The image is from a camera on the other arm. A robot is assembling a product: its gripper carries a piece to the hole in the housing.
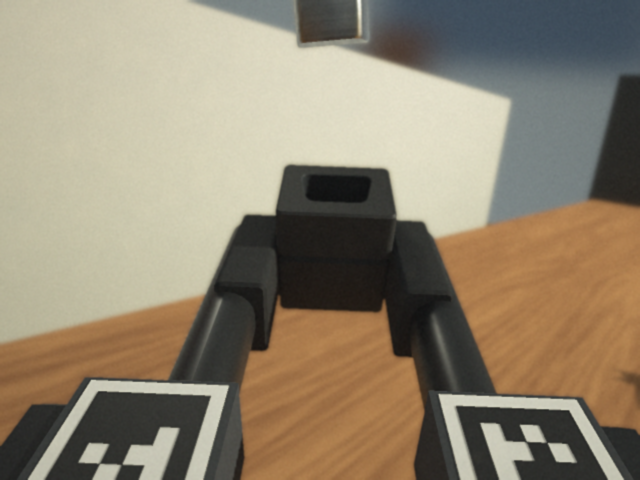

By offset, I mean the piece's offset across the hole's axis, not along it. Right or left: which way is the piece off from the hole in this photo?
It's off to the left.
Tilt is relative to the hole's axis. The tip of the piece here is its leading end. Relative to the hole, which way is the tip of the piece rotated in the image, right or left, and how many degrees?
Right, 6 degrees
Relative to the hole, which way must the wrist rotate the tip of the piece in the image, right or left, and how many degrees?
Left, 6 degrees
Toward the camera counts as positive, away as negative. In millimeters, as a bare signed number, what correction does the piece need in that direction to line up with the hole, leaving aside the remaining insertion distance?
1.4
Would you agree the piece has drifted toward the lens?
No
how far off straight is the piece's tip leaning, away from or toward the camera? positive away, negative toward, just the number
-20°
